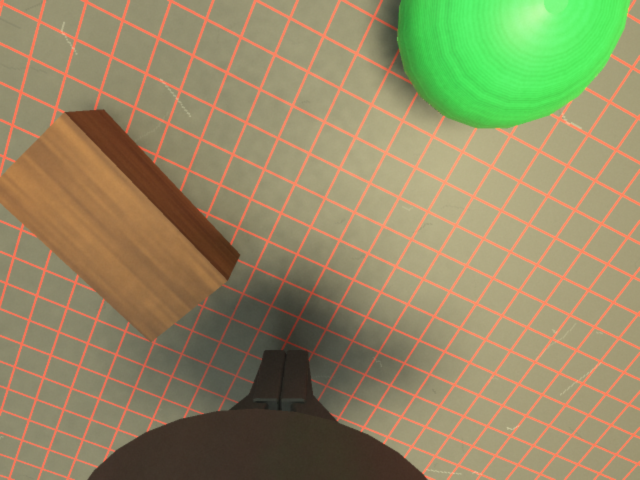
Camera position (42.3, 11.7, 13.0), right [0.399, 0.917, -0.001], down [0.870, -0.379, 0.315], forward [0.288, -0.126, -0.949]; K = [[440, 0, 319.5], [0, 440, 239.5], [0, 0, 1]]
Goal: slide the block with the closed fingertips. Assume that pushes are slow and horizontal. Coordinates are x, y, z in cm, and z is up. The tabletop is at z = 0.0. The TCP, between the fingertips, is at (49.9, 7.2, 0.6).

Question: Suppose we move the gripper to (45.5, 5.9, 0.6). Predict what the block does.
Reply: It slides along with almost no turn.
